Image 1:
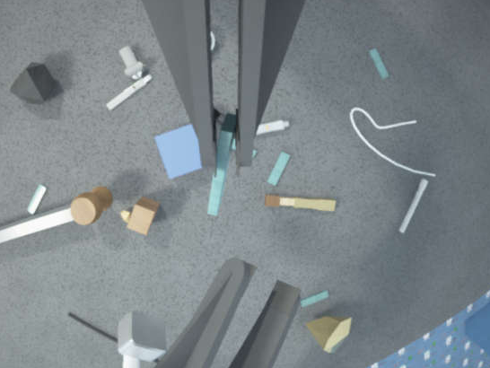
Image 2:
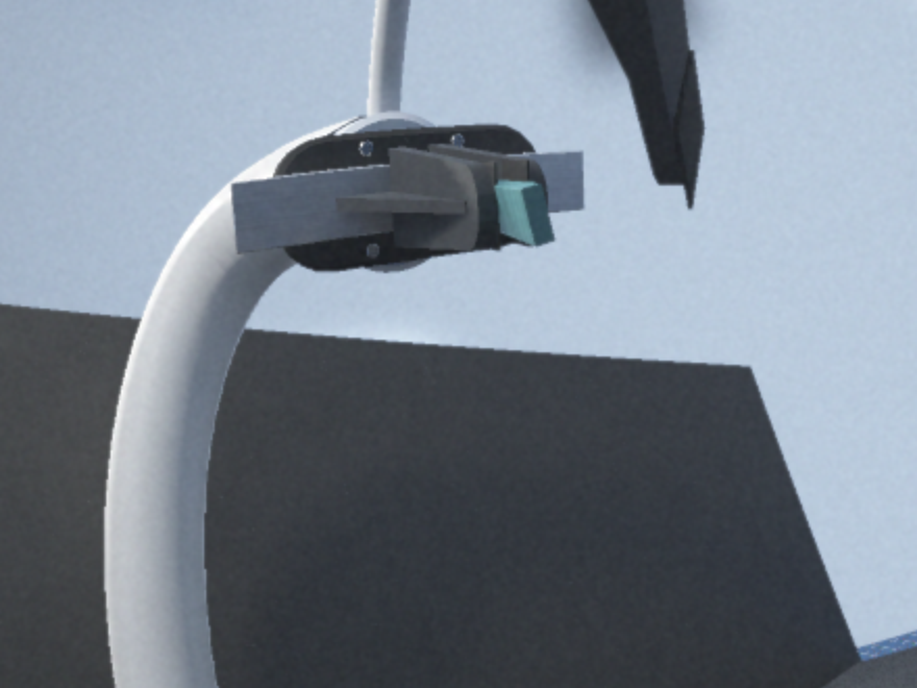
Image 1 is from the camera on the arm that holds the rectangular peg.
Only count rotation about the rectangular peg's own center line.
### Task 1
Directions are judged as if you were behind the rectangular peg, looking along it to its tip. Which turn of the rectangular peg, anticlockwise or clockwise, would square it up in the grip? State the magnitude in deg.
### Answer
Anticlockwise, 12°
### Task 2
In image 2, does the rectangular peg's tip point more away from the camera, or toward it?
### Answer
Toward
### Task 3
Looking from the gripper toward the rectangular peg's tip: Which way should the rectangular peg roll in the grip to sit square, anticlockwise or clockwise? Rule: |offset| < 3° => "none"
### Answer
Anticlockwise
